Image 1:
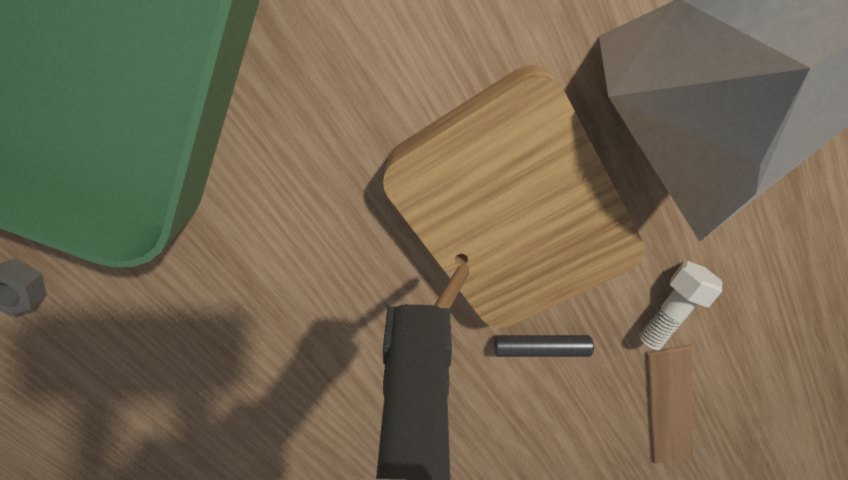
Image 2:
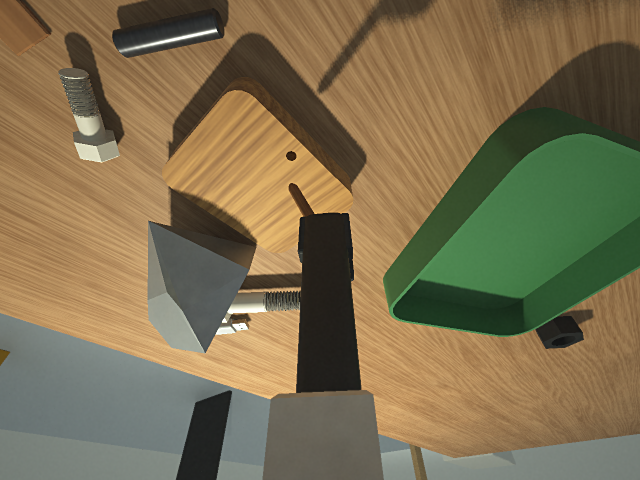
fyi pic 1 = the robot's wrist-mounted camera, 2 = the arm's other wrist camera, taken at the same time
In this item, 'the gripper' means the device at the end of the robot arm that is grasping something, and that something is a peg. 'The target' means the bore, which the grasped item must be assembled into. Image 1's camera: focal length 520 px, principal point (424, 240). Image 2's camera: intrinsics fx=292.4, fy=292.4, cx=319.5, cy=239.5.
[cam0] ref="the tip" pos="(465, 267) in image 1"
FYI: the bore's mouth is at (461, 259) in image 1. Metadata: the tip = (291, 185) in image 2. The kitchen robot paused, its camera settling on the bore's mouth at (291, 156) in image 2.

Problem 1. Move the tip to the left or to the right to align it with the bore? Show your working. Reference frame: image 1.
Tip at (465, 267), bore at (461, 259)
Gap along the axis ≈ 14.5 mm
Pushed straight in, it lands at (463, 244)
Its miss has a component of 3.3 px to the right
Scale that way ≈ 2.81 px/mm
Offset = 3.3 / 2.81 = 1.2 mm
Answer: left
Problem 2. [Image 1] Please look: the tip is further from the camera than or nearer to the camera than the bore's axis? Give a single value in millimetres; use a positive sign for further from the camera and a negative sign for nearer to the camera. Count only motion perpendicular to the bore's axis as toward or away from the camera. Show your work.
Image 1: tip at (465, 267), bore at (461, 259)
Image 2: tip at (291, 185), bore at (291, 156)
Let g be the gap along the axis, d the offset away from image 1's camera, and s the offset to the right in image 1
s ≈ 1.2 mm
In image 1 it looks 2.7 mm out along the axis: 0.54 g + 0.84 d = 2.7
In image 2 it looks 12.4 mm out along the axis: 0.49 g - 0.8 d + 0.34 s = 12.4
Solving: g = 14.5 mm, d = -6.1 mm
Answer: -6.1
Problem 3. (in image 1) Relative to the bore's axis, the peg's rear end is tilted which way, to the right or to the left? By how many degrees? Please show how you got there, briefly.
Tip at (465, 267)
20 mm back along its center line: (444, 301)
If it were straight, that would be at (468, 304)
The difference has a component of 23.2 px to the left
At about 3.37 px/mm, that's 23.2 / 3.37 = 6.9 mm
Its rear end leans asin(6.9 / 20) = 20° that way, so its tip points to the right
Answer: left, 20°
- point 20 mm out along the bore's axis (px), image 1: (463, 292)
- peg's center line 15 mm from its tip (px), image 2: (302, 203)
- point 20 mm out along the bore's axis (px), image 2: (288, 180)
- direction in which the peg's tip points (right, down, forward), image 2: [-0.36, -0.63, 0.69]
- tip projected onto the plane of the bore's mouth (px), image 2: (292, 167)
